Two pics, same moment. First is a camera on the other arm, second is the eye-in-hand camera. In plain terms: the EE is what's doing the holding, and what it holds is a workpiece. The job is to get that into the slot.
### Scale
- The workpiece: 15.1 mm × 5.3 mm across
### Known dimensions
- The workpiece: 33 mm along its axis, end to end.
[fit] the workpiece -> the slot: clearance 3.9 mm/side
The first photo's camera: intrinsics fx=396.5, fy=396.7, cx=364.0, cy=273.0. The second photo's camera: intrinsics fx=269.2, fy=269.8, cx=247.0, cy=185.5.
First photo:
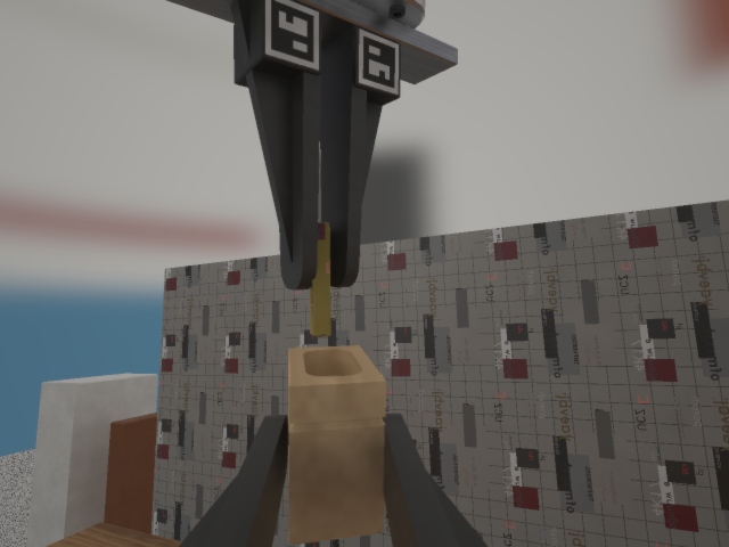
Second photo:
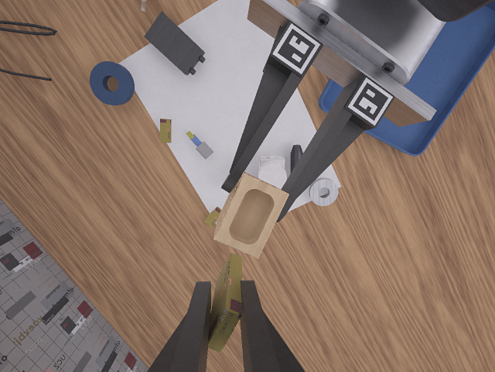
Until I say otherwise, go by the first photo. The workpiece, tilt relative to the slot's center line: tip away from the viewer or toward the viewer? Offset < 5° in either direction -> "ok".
Toward
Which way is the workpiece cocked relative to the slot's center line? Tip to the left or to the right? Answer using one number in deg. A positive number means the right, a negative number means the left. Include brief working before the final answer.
Tip at [320, 335]
30 mm back along its center line: [318, 238]
If it were straight, that would be at [320, 236]
The difference has a component of 2.1 px to the left
At about 3.29 px/mm, that's 2.1 / 3.29 = 0.6 mm
Its back end leans asin(0.6 / 30) = 1° that way, so its tip points to the right
Answer: 1
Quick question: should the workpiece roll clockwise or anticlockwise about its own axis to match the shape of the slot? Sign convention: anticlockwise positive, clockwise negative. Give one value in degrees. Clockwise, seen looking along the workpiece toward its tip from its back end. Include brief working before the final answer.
Across its tip, its midline runs from [312, 335] to [327, 335]
Matched to the slot, that would run from [312, 335] to [327, 335]
So it's rolled about 0°
Answer: 0
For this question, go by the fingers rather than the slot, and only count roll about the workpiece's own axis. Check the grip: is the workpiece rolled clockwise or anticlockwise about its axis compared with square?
Clockwise
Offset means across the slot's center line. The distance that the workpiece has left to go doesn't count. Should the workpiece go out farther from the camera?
No
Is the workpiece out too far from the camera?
Yes
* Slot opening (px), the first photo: [330, 361]
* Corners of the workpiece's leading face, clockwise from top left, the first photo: [311, 334], [325, 334], [329, 336], [314, 337]
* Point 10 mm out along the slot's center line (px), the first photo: [331, 321]
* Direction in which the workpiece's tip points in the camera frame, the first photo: [0.03, 1.00, -0.10]
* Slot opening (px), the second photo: [251, 217]
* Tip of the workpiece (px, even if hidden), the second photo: [229, 269]
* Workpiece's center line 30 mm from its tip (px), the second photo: [224, 323]
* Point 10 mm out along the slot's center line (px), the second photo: [254, 222]
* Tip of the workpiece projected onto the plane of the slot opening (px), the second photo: [229, 268]
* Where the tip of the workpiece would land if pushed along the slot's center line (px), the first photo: [320, 339]
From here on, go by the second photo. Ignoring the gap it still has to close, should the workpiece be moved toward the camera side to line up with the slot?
Yes
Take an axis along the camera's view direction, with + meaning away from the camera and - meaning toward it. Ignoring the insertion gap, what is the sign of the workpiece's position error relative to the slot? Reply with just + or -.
+
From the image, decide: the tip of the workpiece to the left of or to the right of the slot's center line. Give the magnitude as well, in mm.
Left, 12.9 mm
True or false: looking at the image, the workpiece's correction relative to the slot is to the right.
True
